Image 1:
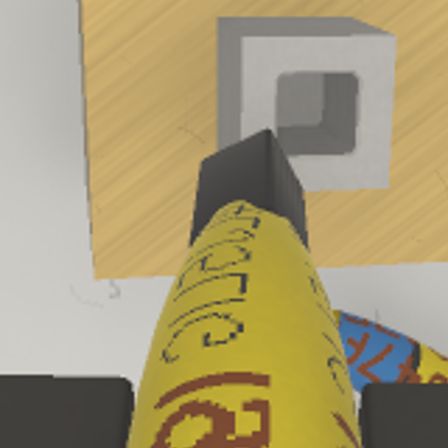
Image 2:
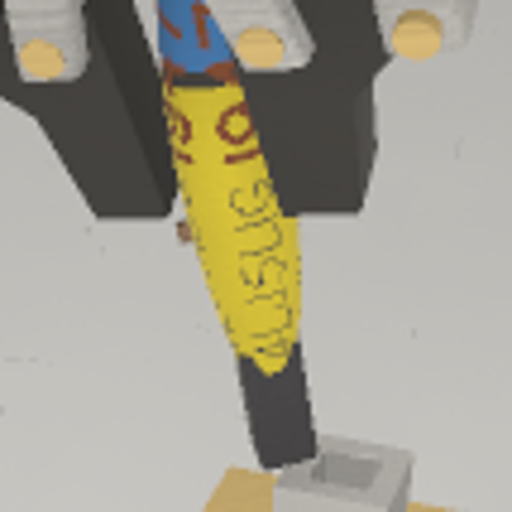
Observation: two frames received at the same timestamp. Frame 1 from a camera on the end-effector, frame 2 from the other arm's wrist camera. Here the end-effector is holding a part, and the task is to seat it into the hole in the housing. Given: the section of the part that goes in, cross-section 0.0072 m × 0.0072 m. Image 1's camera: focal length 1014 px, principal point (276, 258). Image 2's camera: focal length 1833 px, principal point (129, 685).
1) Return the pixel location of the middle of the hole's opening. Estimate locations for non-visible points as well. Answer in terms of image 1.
(318, 115)

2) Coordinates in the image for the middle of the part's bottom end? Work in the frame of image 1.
(252, 176)

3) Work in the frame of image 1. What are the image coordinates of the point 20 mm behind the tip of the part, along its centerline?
(250, 282)

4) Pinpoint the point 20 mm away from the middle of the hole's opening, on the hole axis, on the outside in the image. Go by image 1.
(380, 168)

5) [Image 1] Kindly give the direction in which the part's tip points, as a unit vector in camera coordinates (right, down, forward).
[-0.01, -0.46, 0.89]

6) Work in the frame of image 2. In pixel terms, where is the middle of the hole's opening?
(345, 468)

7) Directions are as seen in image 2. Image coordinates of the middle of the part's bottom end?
(284, 449)

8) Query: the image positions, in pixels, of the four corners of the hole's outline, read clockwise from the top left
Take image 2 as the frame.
(323, 448), (382, 459), (367, 489), (307, 477)

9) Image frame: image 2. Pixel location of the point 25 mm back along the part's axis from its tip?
(252, 271)

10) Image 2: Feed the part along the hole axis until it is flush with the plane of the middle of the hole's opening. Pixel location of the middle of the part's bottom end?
(282, 476)

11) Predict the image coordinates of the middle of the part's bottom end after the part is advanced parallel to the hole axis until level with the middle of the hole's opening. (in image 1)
(245, 166)

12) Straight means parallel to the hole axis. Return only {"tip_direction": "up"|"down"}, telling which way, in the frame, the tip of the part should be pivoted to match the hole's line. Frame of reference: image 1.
{"tip_direction": "down"}

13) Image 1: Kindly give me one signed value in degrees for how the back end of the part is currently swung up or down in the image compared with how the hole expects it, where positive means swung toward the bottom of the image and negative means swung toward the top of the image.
+8°

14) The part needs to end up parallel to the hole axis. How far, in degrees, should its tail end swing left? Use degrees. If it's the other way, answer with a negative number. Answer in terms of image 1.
-11

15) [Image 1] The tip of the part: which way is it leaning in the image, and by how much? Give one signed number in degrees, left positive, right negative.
-11°

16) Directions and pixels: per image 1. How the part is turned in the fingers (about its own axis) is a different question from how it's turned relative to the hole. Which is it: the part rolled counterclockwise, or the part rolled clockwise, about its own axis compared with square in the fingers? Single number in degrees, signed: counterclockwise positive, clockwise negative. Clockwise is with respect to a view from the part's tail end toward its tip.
29

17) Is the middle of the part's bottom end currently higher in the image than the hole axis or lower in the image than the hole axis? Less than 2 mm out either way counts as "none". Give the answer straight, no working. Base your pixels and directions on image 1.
lower

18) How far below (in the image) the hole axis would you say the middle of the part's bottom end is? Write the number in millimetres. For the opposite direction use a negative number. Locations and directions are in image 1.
4

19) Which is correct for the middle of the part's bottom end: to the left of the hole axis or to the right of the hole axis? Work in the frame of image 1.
left

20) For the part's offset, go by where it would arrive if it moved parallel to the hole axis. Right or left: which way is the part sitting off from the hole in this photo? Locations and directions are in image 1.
left

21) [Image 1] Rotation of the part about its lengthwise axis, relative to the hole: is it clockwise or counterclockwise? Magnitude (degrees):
counterclockwise, 29°

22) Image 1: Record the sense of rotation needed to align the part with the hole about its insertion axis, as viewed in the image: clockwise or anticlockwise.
clockwise
